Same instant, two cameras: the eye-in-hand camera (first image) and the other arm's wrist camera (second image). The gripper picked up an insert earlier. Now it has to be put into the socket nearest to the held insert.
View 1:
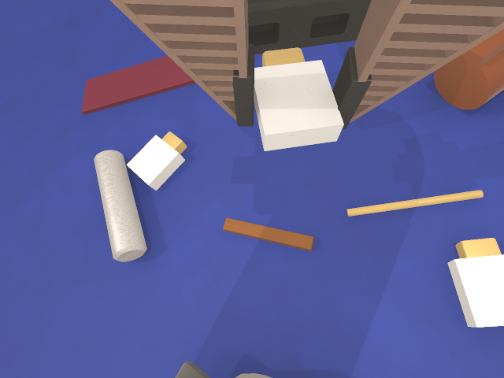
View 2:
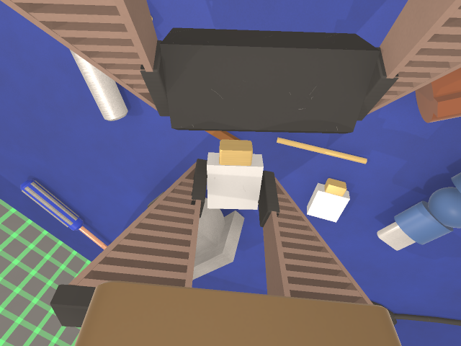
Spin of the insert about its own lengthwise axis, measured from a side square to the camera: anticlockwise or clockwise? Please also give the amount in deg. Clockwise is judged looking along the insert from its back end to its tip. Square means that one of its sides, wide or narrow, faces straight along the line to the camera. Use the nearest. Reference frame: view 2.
2.8° clockwise
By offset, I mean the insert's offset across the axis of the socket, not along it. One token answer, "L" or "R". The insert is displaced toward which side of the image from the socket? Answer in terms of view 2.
R
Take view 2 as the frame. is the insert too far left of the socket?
no
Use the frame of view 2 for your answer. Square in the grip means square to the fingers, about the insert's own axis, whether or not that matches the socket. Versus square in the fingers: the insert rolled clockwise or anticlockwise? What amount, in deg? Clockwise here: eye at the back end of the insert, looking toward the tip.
0.6° anticlockwise
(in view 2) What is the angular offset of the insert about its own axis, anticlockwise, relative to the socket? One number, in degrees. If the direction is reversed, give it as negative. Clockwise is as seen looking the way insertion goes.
-0.6
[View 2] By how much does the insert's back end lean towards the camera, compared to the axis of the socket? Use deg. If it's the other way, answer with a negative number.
-0.4
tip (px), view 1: [281, 58]
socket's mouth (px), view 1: [260, 35]
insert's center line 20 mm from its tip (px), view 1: [292, 99]
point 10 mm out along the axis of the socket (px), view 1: [265, 53]
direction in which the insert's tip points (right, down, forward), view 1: [-0.17, -0.90, 0.41]
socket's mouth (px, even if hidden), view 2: [224, 118]
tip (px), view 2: [236, 145]
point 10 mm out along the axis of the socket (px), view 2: [224, 138]
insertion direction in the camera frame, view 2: [0.03, -0.78, -0.62]
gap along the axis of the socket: 0.013 m
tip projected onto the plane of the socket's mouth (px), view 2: [236, 118]
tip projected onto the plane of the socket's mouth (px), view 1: [273, 34]
